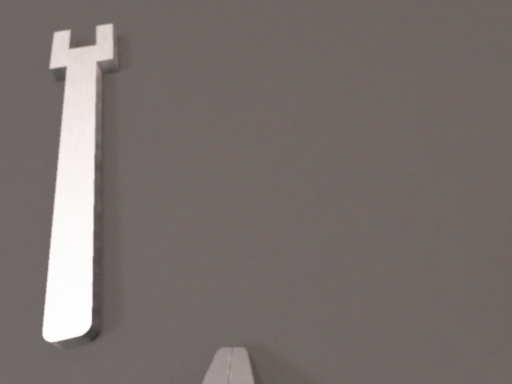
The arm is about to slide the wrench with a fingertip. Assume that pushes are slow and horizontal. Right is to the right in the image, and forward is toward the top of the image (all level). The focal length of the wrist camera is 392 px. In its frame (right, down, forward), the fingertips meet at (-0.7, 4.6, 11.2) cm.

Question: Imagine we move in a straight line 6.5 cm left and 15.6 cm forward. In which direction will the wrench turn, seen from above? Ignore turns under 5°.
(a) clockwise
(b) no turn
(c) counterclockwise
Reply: b
